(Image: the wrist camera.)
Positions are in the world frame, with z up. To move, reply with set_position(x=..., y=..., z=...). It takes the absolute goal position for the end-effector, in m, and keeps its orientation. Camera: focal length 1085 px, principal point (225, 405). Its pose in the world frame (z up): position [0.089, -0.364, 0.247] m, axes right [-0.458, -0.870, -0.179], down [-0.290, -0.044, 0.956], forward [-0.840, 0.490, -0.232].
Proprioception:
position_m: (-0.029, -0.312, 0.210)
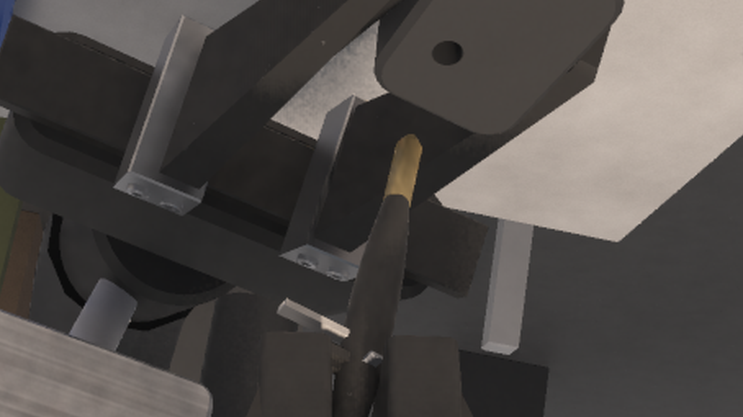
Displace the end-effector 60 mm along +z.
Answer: set_position(x=-0.029, y=-0.312, z=0.270)
